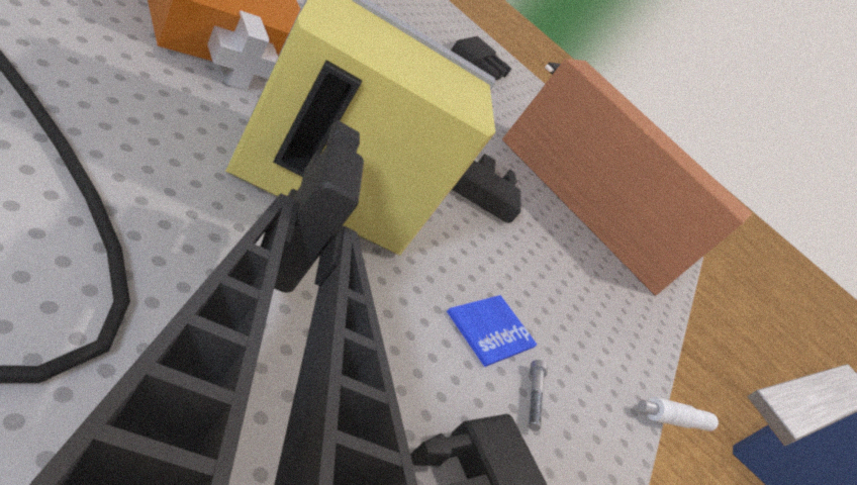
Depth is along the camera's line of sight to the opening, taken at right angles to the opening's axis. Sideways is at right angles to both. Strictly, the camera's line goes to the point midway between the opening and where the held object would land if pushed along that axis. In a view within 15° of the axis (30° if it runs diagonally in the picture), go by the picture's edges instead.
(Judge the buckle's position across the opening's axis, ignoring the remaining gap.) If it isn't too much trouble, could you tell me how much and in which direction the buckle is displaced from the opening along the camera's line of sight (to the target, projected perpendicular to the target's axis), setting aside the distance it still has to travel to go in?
3.7 mm away from the camera
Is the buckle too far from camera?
Yes
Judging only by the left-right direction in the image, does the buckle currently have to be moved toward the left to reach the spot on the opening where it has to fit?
Yes
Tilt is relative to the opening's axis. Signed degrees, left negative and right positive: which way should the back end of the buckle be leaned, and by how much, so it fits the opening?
-2°
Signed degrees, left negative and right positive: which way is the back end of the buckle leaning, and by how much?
+2°
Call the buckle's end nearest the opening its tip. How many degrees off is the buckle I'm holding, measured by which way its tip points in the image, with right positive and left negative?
-2°
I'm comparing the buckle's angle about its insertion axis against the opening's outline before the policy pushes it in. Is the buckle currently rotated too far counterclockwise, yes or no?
No.
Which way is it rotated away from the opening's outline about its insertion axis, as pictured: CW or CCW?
CW
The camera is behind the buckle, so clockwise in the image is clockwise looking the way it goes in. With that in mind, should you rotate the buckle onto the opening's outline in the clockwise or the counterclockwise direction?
Rotate it in the counterclockwise direction.
